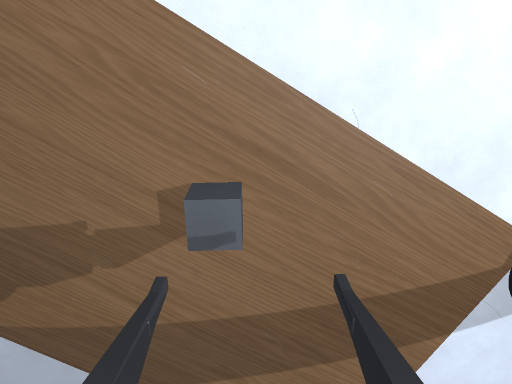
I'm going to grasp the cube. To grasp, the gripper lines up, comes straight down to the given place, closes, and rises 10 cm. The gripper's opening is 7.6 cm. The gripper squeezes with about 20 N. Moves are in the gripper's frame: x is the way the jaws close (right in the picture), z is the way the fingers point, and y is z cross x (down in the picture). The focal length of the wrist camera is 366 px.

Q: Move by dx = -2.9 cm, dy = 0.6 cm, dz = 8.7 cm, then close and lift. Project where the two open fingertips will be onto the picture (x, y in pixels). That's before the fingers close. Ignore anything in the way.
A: (152, 219) and (263, 218)

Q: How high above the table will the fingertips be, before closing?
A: 2.5 cm

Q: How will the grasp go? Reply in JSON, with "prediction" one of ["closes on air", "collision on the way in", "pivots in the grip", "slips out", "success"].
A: {"prediction": "success"}

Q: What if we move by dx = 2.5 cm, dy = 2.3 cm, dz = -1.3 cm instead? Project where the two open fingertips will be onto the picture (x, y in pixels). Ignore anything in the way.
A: (222, 342) and (392, 339)

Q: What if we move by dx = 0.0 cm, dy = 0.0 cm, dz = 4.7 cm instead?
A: (185, 237) and (315, 236)

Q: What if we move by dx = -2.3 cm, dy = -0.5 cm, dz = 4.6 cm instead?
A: (143, 230) and (276, 229)

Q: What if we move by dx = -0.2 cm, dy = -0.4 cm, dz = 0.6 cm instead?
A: (166, 268) and (328, 266)

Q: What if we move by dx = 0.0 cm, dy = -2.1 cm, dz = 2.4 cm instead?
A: (174, 219) and (325, 218)

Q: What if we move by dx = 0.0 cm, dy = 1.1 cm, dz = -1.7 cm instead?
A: (161, 328) and (340, 325)

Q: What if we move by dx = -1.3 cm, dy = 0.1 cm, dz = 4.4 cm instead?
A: (161, 240) and (293, 239)
